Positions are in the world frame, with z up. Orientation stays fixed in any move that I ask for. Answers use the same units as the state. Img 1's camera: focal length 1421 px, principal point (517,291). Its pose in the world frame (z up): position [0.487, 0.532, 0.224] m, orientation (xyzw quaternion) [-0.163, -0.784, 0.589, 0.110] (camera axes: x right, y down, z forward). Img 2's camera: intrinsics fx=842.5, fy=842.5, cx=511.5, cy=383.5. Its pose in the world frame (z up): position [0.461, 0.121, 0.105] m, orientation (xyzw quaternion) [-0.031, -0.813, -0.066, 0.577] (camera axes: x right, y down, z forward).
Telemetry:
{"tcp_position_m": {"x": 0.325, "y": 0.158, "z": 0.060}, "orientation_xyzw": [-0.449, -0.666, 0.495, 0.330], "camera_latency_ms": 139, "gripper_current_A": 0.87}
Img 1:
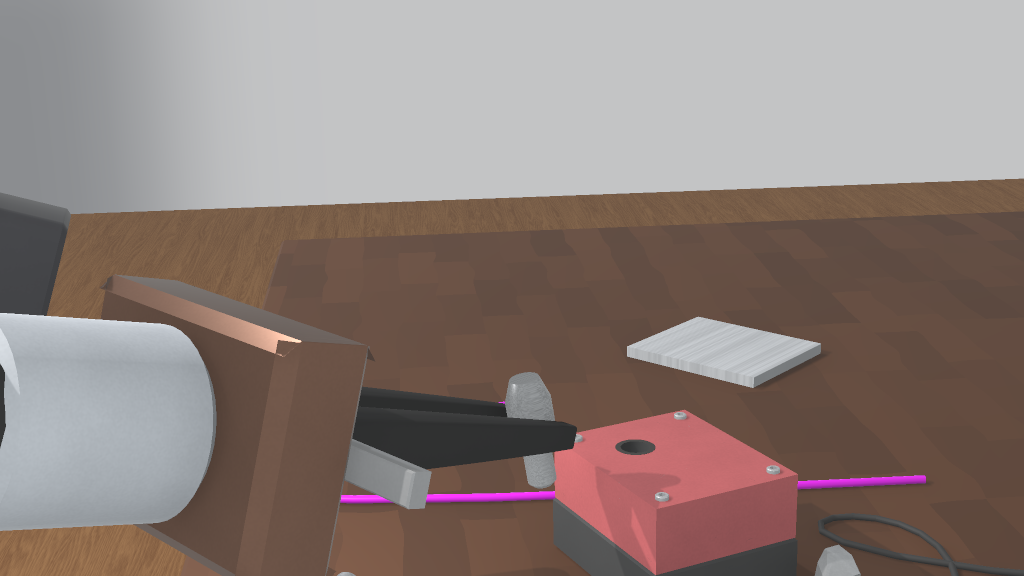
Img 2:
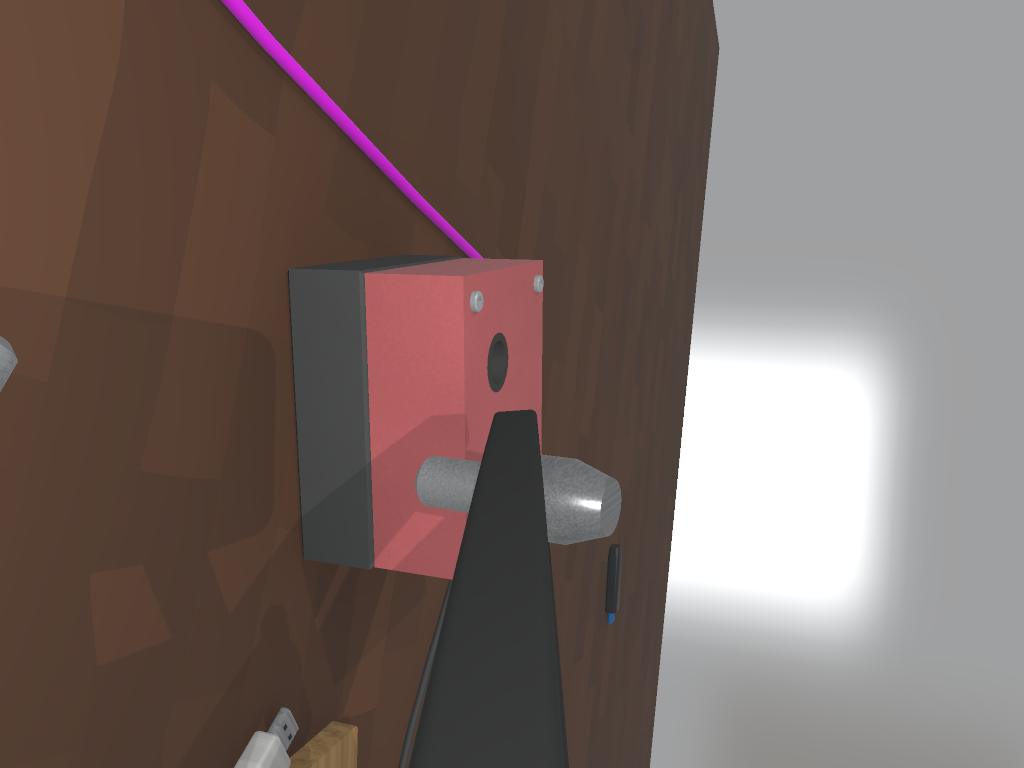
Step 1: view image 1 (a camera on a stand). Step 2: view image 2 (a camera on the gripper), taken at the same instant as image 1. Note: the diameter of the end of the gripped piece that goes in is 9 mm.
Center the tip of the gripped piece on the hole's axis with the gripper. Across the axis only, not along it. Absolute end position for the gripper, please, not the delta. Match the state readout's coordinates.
{"x": 0.284, "y": 0.141, "z": 0.060}
